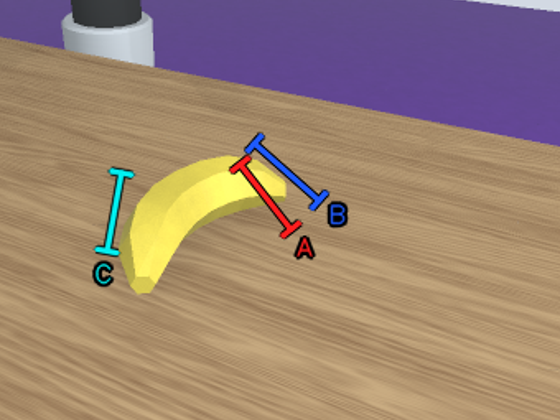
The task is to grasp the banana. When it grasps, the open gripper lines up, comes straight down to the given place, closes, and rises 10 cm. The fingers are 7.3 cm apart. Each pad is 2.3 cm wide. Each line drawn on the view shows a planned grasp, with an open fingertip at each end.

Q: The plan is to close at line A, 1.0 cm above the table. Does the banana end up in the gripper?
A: Yes
